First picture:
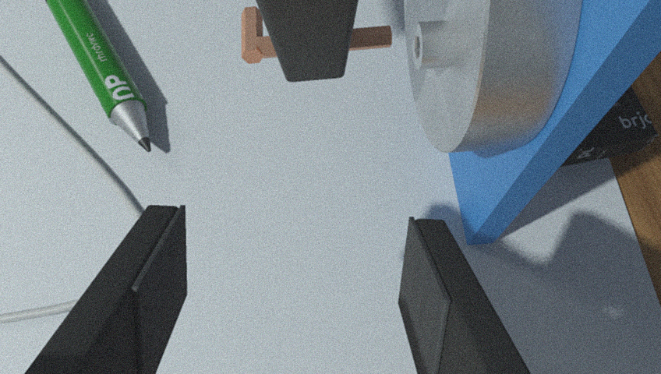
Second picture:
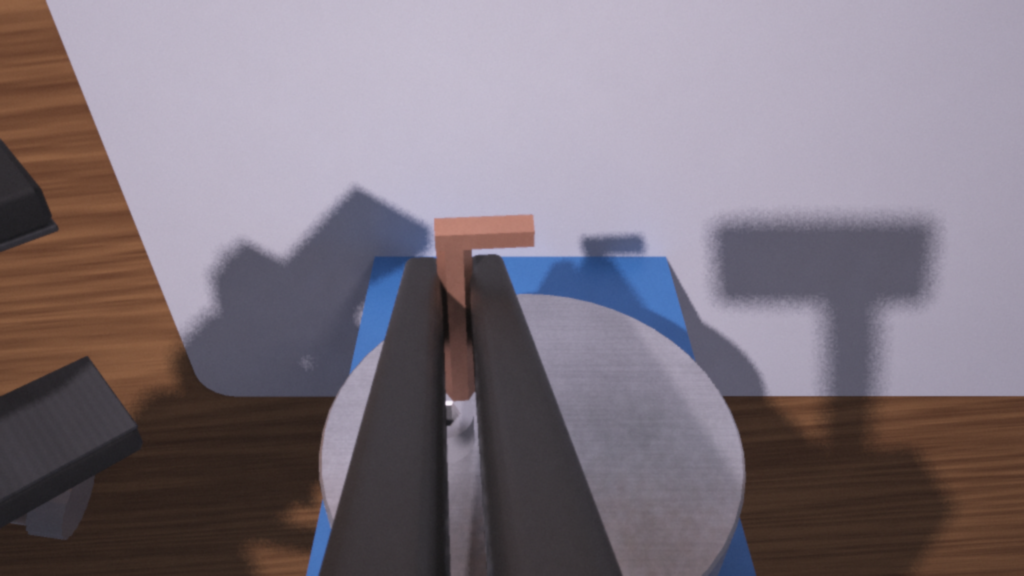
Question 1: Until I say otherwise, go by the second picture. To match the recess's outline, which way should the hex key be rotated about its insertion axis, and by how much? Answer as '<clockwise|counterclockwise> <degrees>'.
clockwise 4

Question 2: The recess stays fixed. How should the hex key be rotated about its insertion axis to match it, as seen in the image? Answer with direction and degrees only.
clockwise 4 degrees

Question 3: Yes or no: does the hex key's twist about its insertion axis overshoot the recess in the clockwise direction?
No

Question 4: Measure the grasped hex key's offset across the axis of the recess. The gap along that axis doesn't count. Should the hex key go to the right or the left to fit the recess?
It should go to the left.

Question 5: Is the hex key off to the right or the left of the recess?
It's off to the right.

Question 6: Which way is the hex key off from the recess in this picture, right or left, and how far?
Right, 4.1 mm

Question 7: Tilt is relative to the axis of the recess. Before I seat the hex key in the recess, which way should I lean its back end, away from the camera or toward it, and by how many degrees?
Toward the camera, by 2 degrees.

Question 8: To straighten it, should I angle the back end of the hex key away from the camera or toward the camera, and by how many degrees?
Toward the camera, 2 degrees
